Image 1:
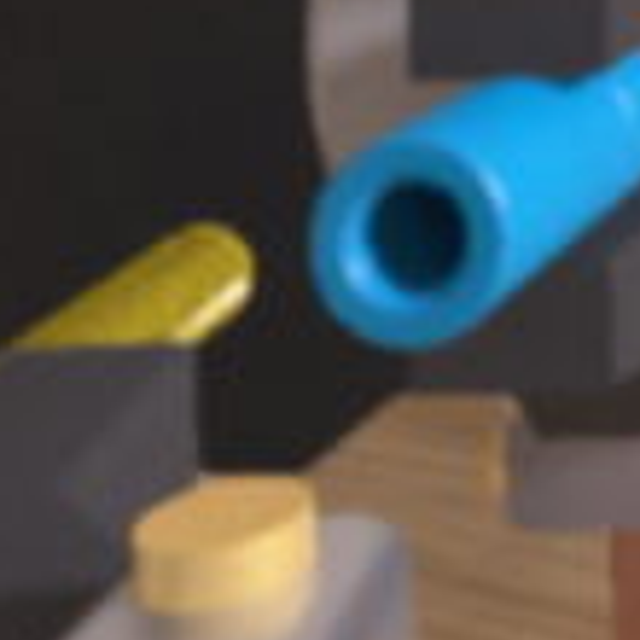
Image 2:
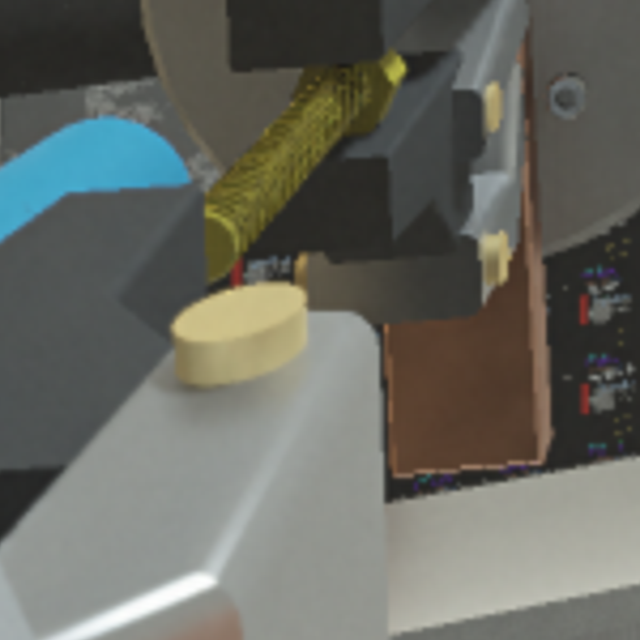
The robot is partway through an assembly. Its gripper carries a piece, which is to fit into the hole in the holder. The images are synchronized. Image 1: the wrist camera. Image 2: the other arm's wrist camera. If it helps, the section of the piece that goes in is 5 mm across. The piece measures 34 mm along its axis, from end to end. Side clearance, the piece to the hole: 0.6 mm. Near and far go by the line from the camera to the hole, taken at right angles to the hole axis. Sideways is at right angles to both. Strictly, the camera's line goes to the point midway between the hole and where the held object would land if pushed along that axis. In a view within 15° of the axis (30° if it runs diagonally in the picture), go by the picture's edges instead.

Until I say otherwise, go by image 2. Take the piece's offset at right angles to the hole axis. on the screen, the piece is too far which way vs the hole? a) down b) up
a

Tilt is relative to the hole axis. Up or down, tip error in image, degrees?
Down 3°
